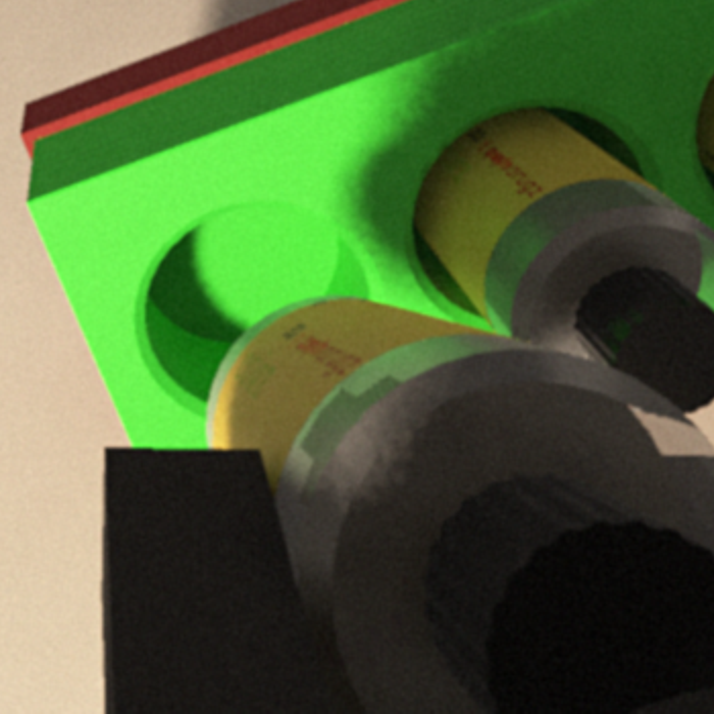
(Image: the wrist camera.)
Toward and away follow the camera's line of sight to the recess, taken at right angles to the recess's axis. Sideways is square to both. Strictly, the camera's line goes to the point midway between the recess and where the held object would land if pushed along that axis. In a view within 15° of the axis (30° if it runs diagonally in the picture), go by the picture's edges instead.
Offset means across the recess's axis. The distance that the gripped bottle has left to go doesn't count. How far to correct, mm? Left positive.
5 mm

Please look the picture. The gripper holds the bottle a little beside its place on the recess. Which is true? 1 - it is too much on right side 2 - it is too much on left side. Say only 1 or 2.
1

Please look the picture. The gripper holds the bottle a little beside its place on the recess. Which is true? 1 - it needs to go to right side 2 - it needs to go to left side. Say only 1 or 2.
2

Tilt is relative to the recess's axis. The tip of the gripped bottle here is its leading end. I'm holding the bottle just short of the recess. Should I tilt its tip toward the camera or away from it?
Toward the camera.

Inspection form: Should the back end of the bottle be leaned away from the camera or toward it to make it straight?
The back end should be leaned 21° away from the camera.

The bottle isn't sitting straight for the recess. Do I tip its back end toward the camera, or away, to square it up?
Away

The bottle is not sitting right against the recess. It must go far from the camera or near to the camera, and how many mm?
Far from the camera, by 13 mm.

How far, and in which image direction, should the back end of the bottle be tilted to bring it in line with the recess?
7° to the left

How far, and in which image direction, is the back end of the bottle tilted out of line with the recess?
7° to the right

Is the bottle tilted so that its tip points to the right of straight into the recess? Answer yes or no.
no
